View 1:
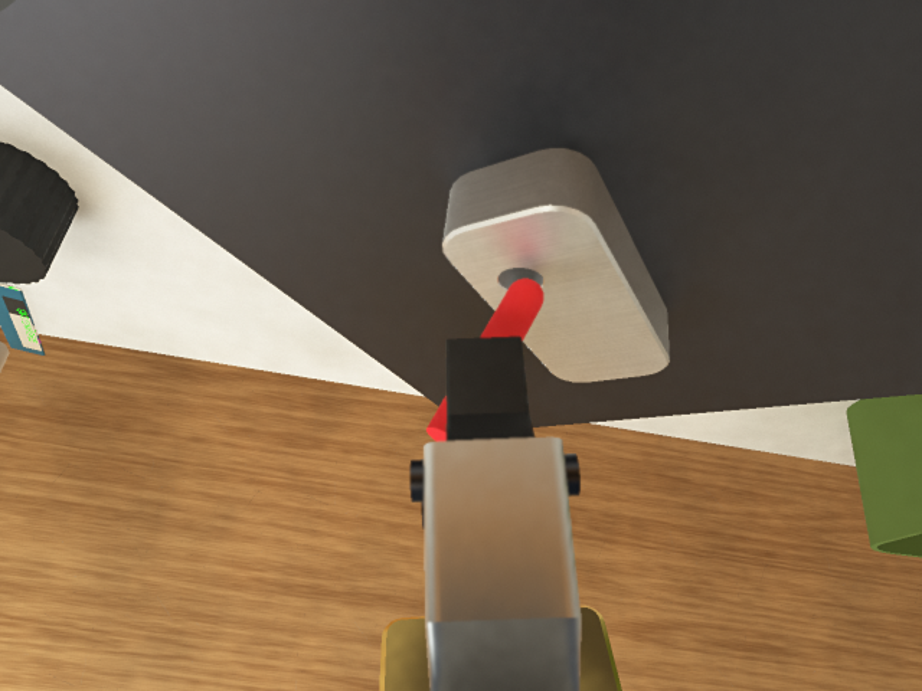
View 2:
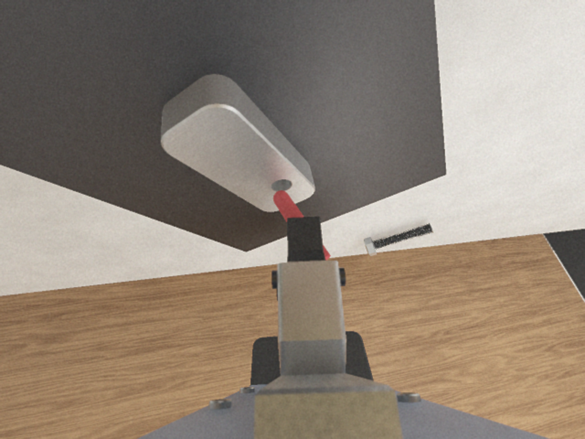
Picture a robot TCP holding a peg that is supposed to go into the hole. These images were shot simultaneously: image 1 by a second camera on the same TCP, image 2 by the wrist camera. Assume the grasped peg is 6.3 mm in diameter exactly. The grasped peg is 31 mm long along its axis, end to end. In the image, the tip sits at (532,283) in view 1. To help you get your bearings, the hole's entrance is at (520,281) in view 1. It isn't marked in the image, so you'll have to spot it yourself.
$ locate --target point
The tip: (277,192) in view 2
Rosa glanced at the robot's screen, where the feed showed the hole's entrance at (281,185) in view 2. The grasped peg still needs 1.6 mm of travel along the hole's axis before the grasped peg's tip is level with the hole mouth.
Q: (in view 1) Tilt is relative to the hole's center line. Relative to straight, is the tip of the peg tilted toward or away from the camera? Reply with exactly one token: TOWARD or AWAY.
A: AWAY
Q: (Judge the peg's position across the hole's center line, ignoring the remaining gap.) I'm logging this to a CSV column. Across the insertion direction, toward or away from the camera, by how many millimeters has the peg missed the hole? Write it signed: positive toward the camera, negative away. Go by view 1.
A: 1.8
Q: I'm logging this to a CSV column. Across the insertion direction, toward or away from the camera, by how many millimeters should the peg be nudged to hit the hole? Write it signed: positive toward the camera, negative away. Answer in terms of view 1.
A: -1.8
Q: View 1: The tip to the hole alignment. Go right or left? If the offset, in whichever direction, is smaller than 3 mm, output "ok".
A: ok
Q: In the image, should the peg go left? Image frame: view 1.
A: Yes
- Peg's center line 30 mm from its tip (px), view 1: (449,431)
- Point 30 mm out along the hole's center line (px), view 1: (507,446)
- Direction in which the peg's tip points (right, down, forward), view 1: [0.46, -0.78, 0.43]
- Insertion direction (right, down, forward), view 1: [0.11, -0.88, 0.46]
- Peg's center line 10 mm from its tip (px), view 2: (290,212)
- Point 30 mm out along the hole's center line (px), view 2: (295,260)
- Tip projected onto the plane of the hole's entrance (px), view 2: (276,189)
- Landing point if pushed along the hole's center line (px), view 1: (533,276)
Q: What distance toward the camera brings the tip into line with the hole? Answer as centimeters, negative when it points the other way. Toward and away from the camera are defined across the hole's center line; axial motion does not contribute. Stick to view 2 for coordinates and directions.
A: 0.18
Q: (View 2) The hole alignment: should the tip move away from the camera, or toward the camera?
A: Toward
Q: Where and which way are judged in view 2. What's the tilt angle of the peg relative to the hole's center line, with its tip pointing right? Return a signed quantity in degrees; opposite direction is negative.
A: -21
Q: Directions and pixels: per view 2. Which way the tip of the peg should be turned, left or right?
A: It should be turned to the right.
